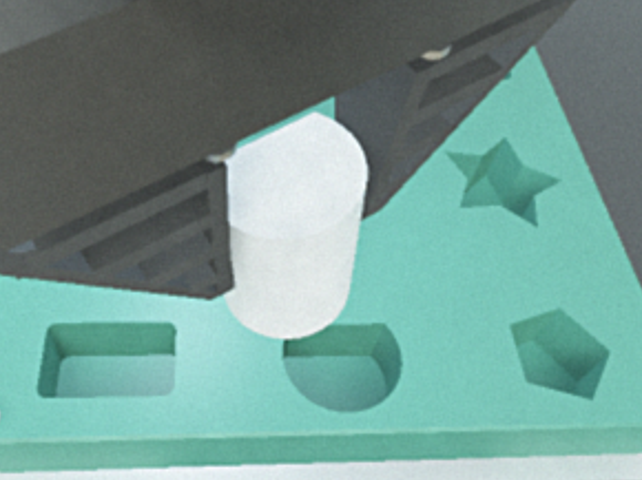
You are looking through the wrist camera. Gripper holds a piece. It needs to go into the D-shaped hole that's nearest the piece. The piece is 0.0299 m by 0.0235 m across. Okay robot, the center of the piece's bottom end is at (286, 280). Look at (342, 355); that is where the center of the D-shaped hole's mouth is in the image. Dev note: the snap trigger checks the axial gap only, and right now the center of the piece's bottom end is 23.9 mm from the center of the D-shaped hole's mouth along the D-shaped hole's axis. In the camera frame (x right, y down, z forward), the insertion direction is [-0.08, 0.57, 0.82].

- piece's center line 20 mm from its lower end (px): (284, 233)
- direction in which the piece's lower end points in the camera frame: [0.02, 0.50, 0.86]
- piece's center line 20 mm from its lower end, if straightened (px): (294, 227)
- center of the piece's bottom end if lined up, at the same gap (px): (359, 307)
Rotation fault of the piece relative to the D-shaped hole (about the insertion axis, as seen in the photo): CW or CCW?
CCW
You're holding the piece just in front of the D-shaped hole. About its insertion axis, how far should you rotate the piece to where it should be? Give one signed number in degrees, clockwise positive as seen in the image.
+28°
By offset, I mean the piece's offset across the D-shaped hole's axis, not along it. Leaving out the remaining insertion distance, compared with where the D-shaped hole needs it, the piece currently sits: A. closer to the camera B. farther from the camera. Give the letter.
B
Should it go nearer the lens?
Yes
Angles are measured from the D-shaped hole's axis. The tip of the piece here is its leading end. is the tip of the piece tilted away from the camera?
yes
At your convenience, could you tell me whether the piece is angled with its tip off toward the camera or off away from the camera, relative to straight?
Away
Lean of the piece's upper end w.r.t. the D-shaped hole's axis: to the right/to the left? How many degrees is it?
5° left
